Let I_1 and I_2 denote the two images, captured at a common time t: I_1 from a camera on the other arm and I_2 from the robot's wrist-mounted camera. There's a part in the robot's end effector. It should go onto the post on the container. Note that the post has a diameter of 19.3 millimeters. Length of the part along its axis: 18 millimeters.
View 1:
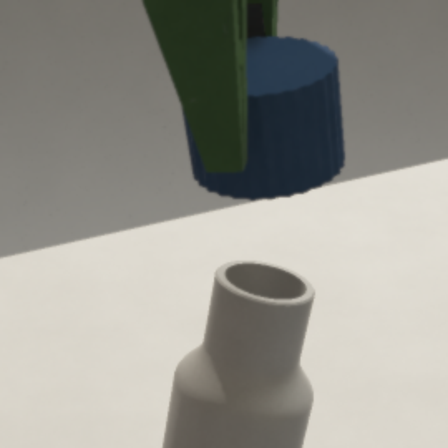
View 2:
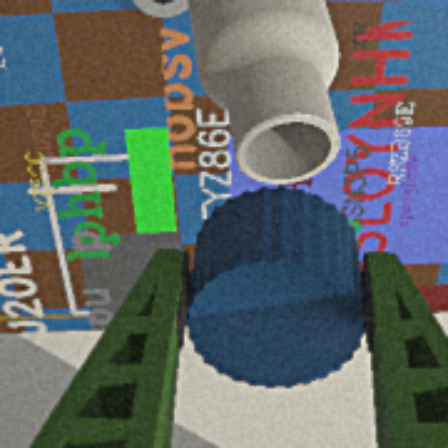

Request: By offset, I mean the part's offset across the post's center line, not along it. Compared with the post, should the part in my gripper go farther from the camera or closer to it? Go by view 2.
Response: It should go farther from the camera.
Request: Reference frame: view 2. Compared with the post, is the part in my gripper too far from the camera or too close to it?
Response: It's too close to the camera.
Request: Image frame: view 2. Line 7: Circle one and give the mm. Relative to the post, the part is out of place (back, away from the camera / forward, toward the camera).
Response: Forward, toward the camera, 4.0 mm
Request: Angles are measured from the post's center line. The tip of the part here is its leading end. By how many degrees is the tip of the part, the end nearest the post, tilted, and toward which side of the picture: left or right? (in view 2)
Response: 7° to the right
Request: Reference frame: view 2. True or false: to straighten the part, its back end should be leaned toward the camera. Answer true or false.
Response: false
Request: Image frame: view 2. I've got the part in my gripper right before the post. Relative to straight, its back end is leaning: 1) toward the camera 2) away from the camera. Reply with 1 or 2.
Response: 1
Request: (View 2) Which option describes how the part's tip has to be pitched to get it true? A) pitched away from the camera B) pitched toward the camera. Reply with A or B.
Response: B
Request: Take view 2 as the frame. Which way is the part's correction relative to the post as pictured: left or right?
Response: Right
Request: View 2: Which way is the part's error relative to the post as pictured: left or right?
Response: Left
